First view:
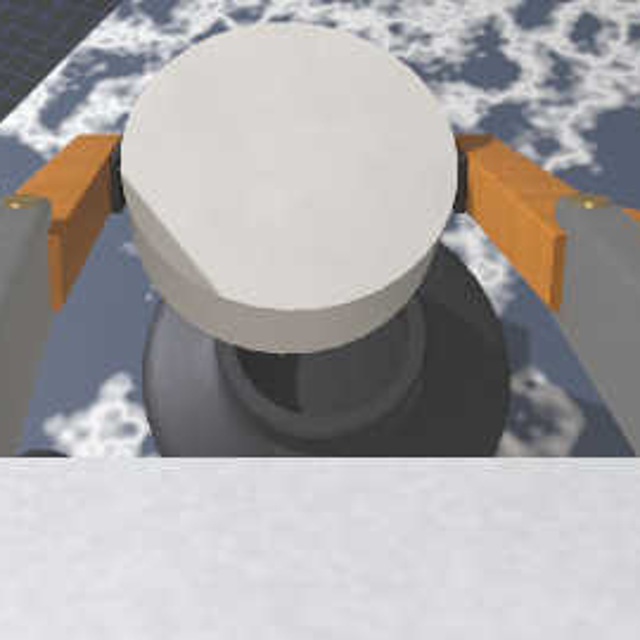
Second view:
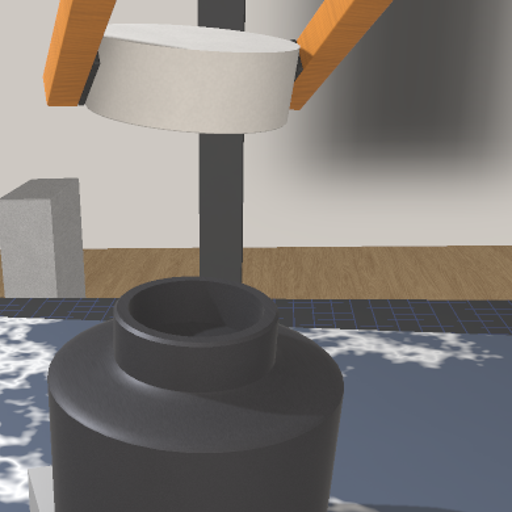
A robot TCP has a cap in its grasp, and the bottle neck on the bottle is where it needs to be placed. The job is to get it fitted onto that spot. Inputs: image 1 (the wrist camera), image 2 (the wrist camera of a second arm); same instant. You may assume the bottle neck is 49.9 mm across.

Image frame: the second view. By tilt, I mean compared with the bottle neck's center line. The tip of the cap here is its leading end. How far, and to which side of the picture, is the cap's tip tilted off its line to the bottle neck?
5° to the left
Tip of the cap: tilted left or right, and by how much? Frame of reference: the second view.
Left by 5°
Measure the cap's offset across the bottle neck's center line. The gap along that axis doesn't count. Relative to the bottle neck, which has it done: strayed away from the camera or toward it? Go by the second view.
toward
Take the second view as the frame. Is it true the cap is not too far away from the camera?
Yes
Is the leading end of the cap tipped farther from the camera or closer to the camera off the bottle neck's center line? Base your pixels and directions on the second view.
Closer
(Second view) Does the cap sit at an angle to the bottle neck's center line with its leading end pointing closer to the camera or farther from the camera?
Closer
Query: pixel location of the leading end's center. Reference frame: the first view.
(284, 207)
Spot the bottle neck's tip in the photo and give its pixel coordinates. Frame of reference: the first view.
(320, 328)
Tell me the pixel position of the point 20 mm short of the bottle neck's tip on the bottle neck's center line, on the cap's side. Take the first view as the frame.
(318, 293)
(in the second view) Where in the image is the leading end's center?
(185, 111)
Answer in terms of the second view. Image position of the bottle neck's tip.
(195, 306)
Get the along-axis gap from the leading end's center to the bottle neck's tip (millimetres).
58.2 mm
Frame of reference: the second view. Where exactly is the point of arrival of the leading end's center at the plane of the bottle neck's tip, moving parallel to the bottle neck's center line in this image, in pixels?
(179, 308)
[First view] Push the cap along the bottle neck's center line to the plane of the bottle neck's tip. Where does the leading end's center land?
(298, 327)
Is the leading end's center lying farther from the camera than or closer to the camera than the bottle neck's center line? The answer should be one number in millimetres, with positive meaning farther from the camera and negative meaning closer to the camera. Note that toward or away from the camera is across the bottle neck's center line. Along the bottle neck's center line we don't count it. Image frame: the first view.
0.6
